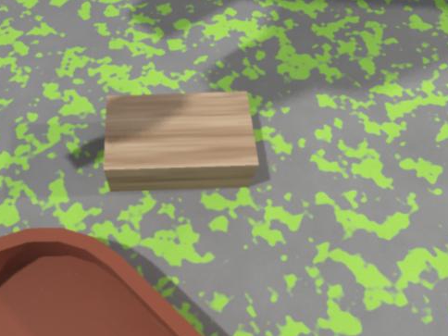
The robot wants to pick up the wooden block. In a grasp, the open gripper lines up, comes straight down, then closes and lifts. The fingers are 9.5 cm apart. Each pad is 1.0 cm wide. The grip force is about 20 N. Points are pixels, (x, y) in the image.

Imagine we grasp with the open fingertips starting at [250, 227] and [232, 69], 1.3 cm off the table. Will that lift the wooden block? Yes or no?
Yes
